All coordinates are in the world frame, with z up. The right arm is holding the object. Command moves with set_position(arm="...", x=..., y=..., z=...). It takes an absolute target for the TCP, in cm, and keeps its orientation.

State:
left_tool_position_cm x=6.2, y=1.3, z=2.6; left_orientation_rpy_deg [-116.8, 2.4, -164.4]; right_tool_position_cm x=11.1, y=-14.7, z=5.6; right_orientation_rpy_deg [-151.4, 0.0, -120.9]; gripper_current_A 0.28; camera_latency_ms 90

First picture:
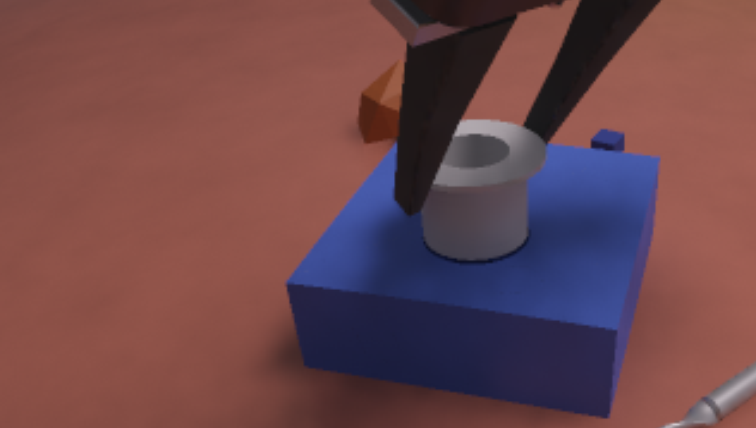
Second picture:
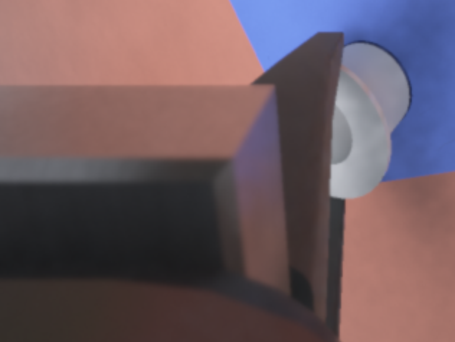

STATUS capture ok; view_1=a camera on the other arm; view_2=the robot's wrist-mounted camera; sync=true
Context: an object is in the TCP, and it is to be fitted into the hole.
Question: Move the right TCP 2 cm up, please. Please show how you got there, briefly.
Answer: Now at x=11.1, y=-14.7, z=5.6
Move by x=0.0, y=0.0, z=2.0
x: 11.1 + 0.0 = 11.1
y: -14.7 + 0.0 = -14.7
z: 5.6 + 2.0 = 7.6
=> set_position(arm="right", x=11.1, y=-14.7, z=7.6)

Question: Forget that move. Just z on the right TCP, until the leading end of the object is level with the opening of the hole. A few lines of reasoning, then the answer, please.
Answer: Now at x=11.1, y=-14.7, z=5.6
Move by x=0.0, y=0.0, z=-0.1
x: 11.1 + 0.0 = 11.1
y: -14.7 + 0.0 = -14.7
z: 5.6 - 0.1 = 5.5
=> set_position(arm="right", x=11.1, y=-14.7, z=5.5)
